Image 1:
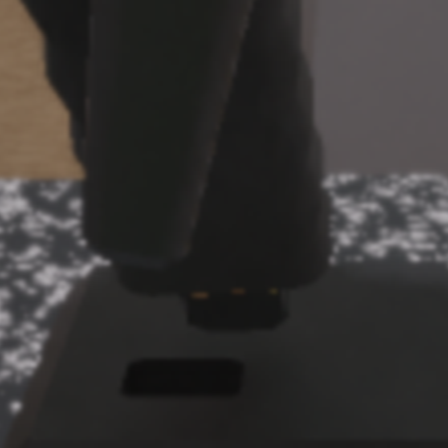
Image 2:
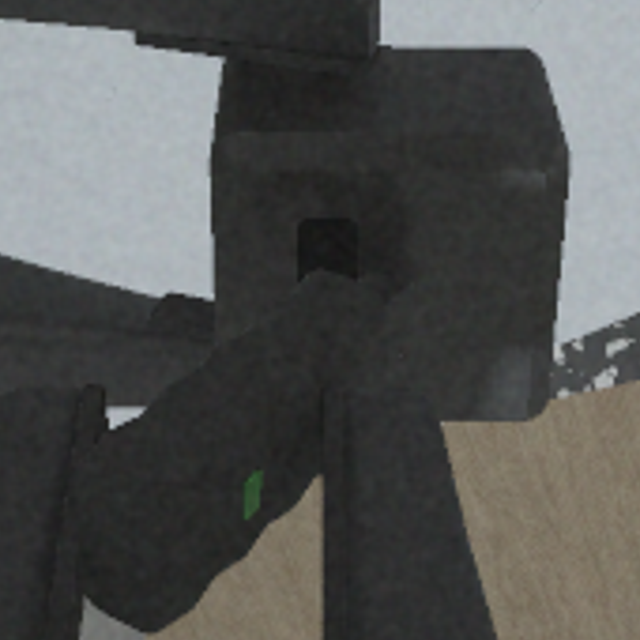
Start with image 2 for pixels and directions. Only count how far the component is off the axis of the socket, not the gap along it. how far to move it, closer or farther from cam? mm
closer, 3.3 mm

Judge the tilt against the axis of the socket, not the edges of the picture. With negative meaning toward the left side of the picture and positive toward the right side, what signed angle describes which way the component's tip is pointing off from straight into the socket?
+31.8°

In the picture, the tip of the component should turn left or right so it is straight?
left

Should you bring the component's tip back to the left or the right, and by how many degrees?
The left, 31.8°

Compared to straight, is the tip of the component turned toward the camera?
No

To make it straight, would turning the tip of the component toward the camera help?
Yes

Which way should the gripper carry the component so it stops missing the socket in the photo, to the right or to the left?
It should carry it to the left.
